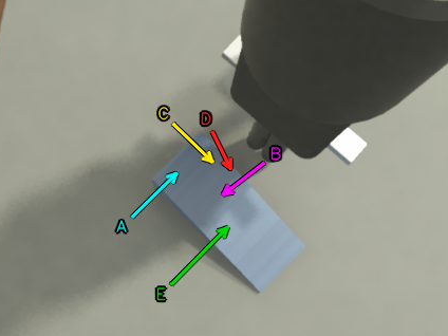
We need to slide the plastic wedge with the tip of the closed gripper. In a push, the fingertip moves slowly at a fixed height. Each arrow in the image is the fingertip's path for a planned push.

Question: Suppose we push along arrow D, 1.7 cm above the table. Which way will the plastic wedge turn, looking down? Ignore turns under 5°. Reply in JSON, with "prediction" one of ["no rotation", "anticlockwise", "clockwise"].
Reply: {"prediction": "no rotation"}
